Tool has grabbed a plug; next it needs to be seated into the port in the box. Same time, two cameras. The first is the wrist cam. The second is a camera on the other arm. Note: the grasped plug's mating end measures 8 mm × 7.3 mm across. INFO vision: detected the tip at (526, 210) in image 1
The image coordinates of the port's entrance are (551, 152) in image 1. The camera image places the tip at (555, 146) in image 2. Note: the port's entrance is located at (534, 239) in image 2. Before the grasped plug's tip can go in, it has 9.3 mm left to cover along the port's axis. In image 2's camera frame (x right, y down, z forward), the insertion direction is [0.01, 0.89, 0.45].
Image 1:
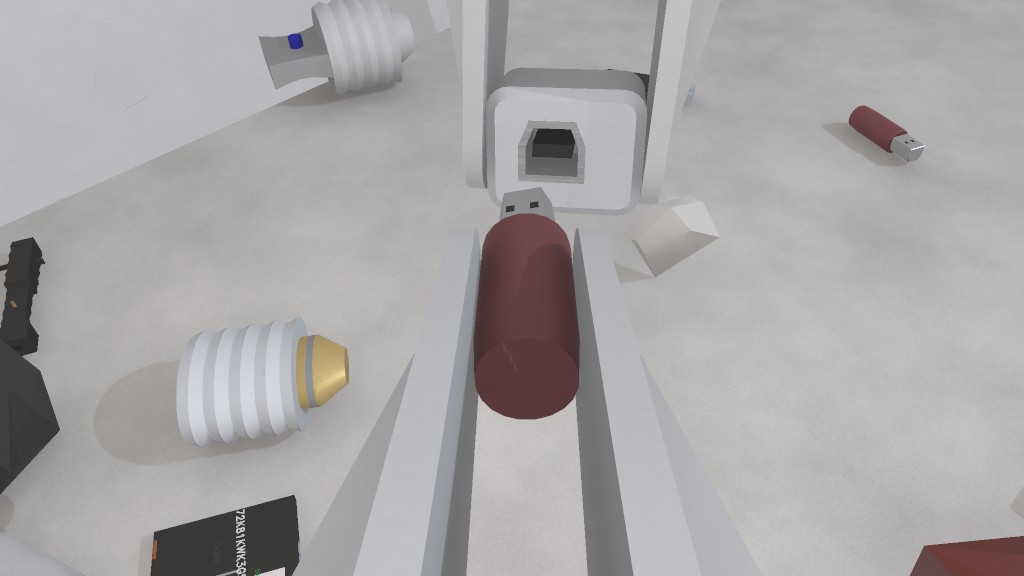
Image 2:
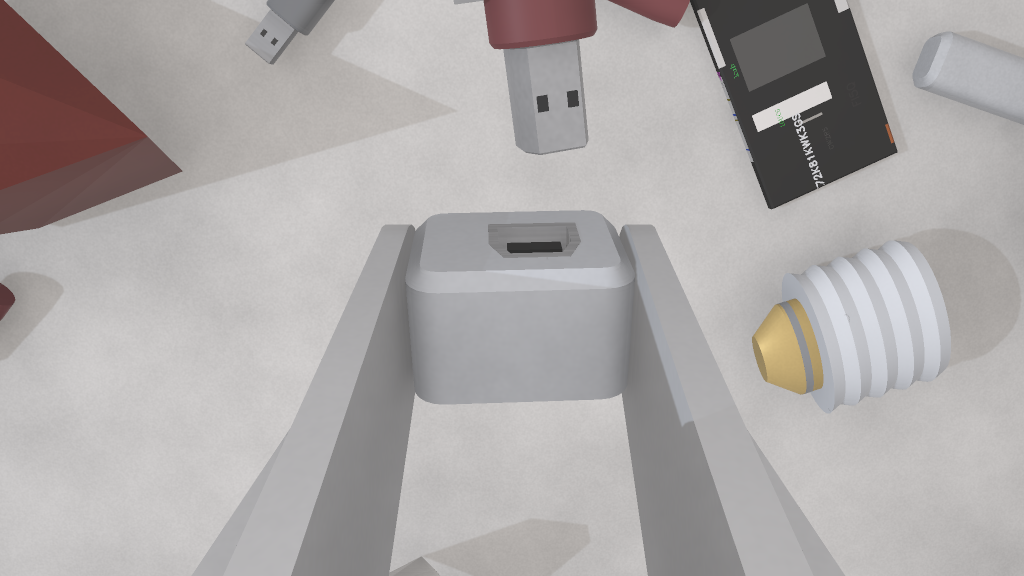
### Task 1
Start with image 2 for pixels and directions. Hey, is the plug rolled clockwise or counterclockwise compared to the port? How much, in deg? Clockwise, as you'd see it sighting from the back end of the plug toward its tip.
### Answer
10 degrees counterclockwise
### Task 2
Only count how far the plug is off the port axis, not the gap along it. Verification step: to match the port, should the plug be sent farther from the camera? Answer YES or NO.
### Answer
NO
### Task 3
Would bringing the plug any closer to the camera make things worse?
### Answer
No
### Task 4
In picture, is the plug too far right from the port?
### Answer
Yes
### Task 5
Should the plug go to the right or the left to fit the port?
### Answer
It should go to the left.
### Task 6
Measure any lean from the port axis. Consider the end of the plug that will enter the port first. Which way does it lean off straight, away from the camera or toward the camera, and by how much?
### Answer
Toward the camera, 5°
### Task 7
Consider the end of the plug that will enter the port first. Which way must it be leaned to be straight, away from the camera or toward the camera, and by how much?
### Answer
Away from the camera, 5°
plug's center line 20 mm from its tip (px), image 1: (526, 282)
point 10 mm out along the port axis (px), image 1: (545, 173)
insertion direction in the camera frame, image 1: [0.13, -0.47, 0.88]
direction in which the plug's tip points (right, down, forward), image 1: [0.01, -0.55, 0.83]
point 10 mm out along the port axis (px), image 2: (534, 156)
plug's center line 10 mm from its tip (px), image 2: (545, 60)
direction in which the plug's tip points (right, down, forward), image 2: [0.13, 0.92, 0.36]
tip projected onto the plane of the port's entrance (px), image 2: (553, 219)
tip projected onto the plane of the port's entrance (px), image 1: (533, 189)
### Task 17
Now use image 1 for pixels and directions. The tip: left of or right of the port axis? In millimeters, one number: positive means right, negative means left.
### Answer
-1
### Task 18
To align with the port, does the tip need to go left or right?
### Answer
right
